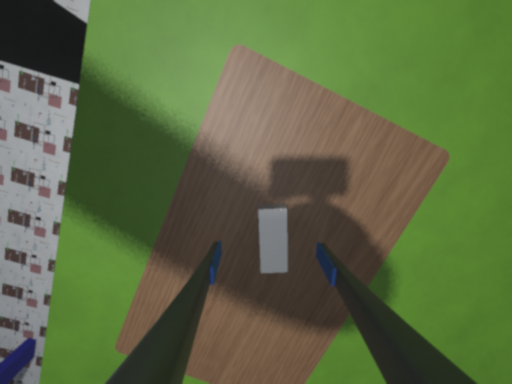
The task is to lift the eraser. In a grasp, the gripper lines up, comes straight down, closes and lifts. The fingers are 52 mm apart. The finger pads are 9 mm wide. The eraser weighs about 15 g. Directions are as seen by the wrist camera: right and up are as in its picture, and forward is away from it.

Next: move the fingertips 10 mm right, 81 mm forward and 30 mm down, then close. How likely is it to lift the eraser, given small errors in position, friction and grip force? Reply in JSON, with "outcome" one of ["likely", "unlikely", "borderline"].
{"outcome": "likely"}
